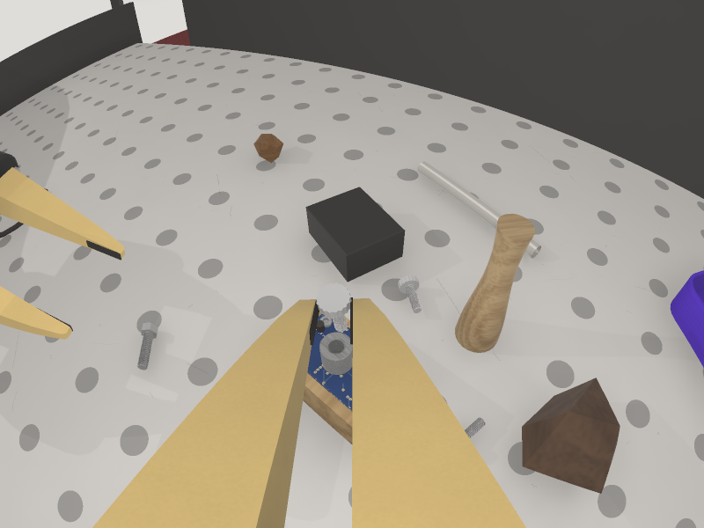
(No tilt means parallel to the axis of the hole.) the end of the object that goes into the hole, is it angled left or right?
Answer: right

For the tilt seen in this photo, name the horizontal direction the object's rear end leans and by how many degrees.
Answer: Left, 5.4°

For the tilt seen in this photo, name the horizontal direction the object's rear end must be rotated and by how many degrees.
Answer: Right, 5.4°

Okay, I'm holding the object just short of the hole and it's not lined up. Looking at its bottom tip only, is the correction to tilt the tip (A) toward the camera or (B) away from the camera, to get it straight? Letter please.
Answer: A

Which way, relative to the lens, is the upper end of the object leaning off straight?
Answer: Toward the lens

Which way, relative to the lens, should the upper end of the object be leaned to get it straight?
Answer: Away from the lens

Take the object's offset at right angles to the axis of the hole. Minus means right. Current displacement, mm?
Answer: -2.6 mm

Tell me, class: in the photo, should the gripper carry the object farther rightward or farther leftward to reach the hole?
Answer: It should carry it farther leftward.

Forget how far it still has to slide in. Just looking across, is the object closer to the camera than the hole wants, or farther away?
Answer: farther away

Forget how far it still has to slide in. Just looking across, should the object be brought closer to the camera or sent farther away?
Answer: closer
